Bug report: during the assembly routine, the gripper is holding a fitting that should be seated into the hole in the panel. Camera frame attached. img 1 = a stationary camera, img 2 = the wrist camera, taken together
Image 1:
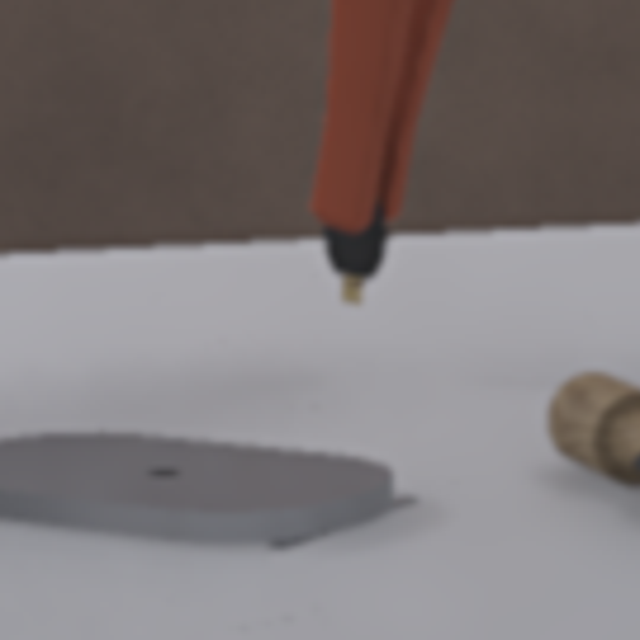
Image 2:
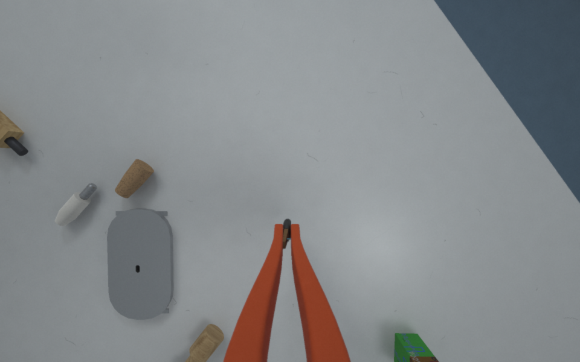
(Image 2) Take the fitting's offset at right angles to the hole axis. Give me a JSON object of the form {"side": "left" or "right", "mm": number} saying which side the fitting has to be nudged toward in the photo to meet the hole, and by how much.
{"side": "left", "mm": 99}
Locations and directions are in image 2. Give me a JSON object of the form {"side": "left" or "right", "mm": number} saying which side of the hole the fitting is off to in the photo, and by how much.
{"side": "right", "mm": 99}
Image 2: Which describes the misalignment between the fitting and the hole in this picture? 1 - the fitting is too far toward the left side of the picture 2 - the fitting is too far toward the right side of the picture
2
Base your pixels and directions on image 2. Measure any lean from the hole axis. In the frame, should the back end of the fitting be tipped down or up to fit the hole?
up
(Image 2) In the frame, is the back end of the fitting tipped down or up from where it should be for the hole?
down
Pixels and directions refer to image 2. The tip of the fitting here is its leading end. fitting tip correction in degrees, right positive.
-5
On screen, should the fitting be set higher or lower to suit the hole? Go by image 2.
lower
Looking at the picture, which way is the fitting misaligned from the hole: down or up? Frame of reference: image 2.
Up
